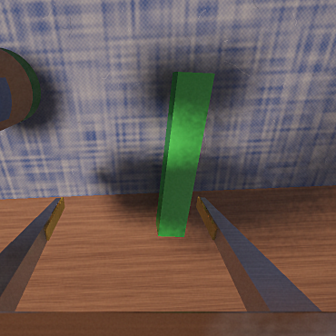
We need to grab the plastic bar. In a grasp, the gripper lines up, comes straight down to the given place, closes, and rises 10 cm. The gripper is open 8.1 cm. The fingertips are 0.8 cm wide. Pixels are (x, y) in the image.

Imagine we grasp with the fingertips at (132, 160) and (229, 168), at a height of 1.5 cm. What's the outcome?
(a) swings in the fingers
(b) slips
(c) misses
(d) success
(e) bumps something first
d
